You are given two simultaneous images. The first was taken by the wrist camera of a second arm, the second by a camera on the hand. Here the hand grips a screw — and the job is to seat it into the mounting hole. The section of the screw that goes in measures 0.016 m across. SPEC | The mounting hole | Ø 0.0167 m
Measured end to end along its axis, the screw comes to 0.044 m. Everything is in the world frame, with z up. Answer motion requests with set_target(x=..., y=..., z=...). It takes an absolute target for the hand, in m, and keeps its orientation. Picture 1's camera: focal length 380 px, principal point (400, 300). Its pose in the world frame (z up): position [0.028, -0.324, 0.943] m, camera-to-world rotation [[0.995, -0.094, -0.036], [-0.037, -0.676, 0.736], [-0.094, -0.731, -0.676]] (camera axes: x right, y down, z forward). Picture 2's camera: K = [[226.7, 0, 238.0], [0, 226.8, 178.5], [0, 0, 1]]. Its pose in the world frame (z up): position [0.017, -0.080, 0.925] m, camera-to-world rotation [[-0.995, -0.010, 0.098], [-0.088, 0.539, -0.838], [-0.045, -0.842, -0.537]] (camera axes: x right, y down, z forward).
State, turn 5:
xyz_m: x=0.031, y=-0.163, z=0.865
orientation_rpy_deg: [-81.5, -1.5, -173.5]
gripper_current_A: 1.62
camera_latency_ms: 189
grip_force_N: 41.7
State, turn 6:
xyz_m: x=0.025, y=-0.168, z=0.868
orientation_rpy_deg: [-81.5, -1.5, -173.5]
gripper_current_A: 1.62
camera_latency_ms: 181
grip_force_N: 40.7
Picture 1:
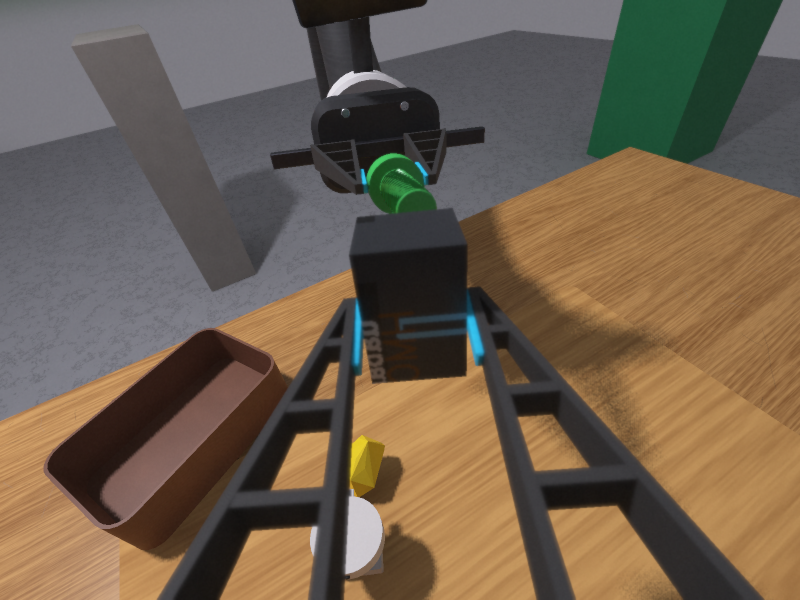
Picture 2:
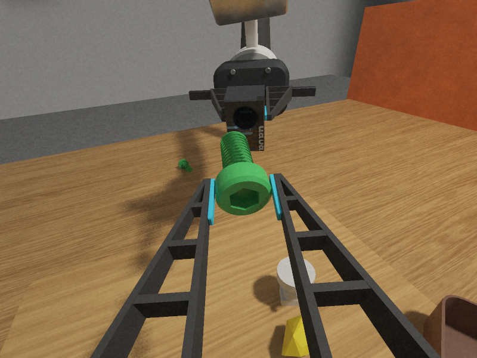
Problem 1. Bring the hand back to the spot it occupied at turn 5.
set_target(x=0.031, y=-0.163, z=0.865)
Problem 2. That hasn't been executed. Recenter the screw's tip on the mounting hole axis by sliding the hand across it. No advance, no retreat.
set_target(x=0.020, y=-0.168, z=0.866)
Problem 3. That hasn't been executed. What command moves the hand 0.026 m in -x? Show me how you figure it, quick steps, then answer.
Now at x=0.025, y=-0.168, z=0.868
Move by x=-0.026, y=0.000, z=0.000
x: 0.025 - 0.026 = -0.001
y: -0.168 + 0.000 = -0.168
z: 0.868 + 0.000 = 0.868
=> set_target(x=-0.001, y=-0.168, z=0.868)
